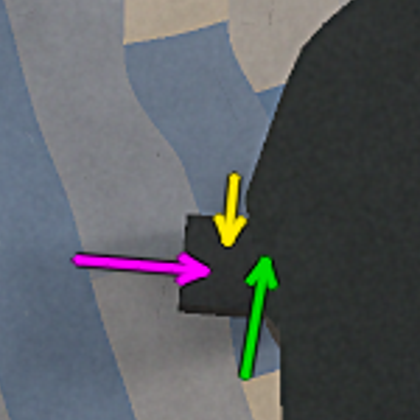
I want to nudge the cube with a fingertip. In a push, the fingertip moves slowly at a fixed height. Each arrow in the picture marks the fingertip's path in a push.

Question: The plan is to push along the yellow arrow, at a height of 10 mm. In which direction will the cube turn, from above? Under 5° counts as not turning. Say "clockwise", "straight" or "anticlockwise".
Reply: straight
